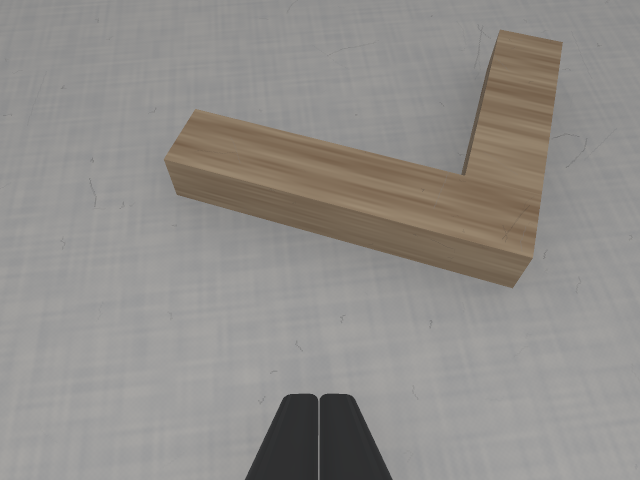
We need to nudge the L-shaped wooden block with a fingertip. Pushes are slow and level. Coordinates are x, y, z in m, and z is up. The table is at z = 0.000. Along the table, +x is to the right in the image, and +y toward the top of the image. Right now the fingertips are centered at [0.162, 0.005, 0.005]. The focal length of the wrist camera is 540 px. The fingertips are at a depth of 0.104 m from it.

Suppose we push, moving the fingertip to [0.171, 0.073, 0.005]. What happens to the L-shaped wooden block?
It slides, and turns clockwise by about 20° (seen from above).
